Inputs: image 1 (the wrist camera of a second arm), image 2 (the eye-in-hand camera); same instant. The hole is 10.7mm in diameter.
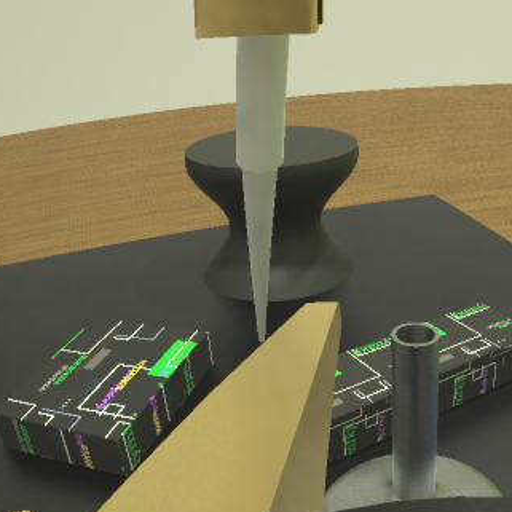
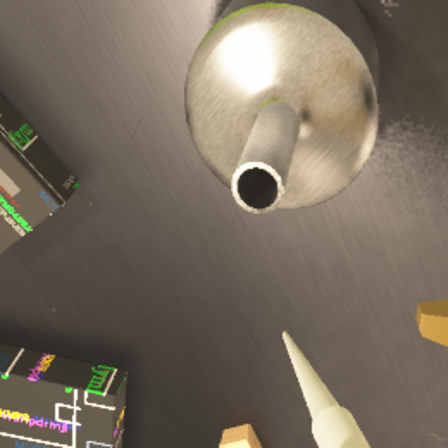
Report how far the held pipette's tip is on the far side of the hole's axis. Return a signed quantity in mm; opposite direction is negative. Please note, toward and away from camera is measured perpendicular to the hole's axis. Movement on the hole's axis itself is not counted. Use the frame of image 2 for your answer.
+38
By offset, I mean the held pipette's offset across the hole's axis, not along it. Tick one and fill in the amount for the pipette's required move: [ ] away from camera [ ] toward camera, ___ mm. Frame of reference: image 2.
Toward camera, 38 mm
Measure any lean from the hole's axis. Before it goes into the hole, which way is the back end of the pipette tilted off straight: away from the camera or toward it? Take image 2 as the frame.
The back end is tilted 10.7° toward the camera.
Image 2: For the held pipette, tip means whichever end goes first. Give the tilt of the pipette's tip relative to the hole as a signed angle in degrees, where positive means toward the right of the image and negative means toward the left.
-14.7°
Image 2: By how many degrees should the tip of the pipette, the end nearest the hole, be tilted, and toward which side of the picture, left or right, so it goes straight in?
14.7° to the right
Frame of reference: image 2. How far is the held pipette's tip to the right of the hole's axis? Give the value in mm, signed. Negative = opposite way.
+16
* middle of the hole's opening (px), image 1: (415,334)
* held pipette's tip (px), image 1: (261,339)
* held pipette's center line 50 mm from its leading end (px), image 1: (259,181)
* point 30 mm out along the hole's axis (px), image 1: (417,230)
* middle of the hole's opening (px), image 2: (257,188)
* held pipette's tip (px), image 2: (284,334)
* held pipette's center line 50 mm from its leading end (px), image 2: (326,413)
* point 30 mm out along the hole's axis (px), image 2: (242,235)
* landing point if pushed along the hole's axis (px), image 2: (285,331)
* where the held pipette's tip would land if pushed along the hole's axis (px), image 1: (262,345)
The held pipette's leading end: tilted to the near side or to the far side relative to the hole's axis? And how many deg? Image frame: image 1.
far side, 17.5°
